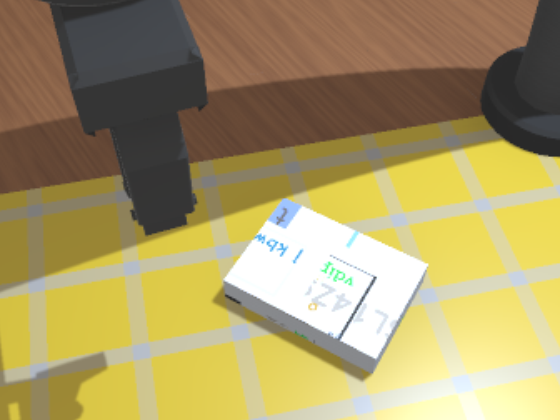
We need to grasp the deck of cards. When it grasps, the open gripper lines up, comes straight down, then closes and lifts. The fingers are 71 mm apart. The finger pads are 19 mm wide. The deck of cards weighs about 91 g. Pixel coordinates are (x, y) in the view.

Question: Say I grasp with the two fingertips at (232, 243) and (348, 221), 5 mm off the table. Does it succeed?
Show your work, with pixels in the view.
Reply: Way in: clear.
The fingers overlap it by 14 mm from their tips.
They meet a corner or a slope.
That's too steep for friction to hold.
Answer: No.
